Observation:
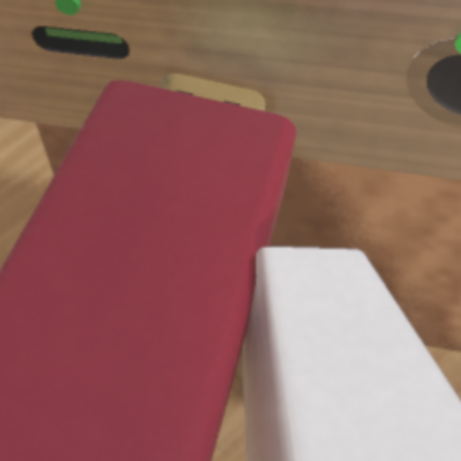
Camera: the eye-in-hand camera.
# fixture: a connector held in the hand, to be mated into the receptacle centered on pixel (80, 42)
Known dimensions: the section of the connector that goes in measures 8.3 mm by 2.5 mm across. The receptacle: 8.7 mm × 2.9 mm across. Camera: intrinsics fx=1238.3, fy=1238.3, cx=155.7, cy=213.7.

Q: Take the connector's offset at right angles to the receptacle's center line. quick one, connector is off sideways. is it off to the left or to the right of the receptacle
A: to the right
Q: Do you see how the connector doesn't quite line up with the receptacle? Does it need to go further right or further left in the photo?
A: It needs to go further left.
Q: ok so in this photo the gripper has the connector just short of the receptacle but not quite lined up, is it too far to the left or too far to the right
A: too far to the right
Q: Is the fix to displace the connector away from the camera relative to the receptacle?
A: Yes
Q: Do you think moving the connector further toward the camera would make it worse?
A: Yes
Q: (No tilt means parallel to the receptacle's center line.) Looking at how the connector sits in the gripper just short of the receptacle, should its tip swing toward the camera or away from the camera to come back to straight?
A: Its tip should swing 20° toward the camera.
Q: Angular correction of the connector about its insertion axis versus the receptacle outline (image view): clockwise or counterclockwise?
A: counterclockwise
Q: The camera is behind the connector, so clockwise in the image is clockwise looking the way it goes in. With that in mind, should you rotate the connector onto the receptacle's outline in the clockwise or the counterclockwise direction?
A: Rotate it in the counterclockwise direction.
